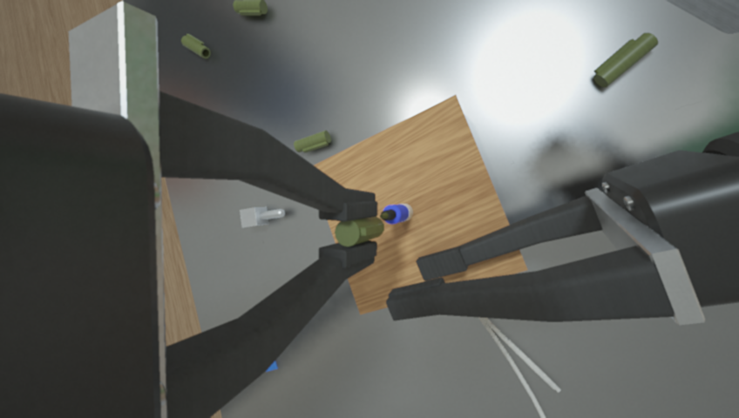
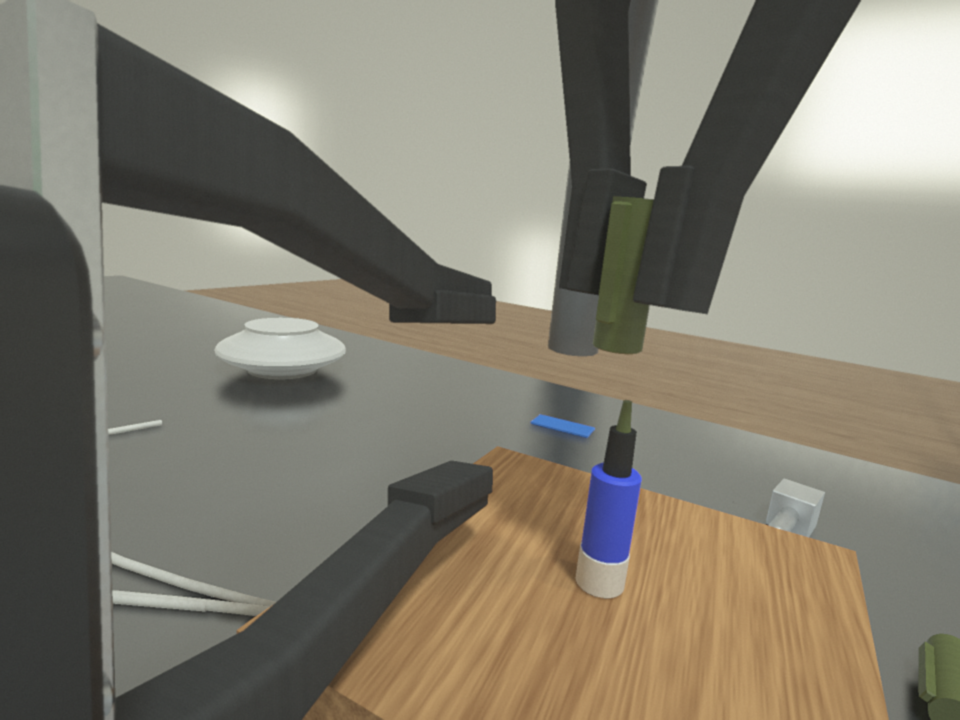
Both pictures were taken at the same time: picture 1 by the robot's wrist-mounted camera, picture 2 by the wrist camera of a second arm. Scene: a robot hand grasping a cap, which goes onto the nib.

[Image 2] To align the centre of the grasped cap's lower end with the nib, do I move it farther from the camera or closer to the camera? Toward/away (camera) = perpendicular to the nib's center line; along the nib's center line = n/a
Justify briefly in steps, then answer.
Image 2: leading end at (617, 347), nib at (627, 401)
Image 1: leading end at (374, 227), nib at (381, 216)
Let g be the gap along the axis, d the offset away from image 2's camera, and s the offset to the right in image 2
s ≈ -4.1 mm
In image 2 it looks 11.7 mm out along the axis: 0.95 g + 0.3 d = 11.7
In image 1 it looks 4.7 mm out along the axis: 0.34 g + 0.86 d + 0.38 s = 4.7
Solving: g = 11.4 mm, d = 2.8 mm
Answer: Closer
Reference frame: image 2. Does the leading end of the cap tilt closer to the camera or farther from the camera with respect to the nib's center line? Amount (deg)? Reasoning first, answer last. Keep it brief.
If it were straight, the cap would be seen about 78° from end-on
It's seen about 76° from end-on
Its back end leans 78 - 76 = 2° closer to the camera, so its leading end points farther from the camera
Answer: 2 deg farther
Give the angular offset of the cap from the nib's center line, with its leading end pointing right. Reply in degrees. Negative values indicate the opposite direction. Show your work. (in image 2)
Leading end at (617, 347)
30 mm back along its center line: (637, 213)
If it were straight, that would be at (636, 213)
The difference has a component of 1.1 px right
At about 4.8 px/mm, that's 1.1 / 4.8 = 0.2 mm
Its back end leans asin(0.2 / 30) = 0° that way
Answer: 0
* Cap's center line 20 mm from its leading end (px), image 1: (359, 230)
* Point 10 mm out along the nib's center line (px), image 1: (374, 217)
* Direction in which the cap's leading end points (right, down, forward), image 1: [0.35, -0.02, 0.94]
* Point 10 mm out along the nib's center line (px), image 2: (634, 359)
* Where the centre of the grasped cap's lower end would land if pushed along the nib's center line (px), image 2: (610, 394)
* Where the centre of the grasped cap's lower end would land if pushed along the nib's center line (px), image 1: (381, 225)
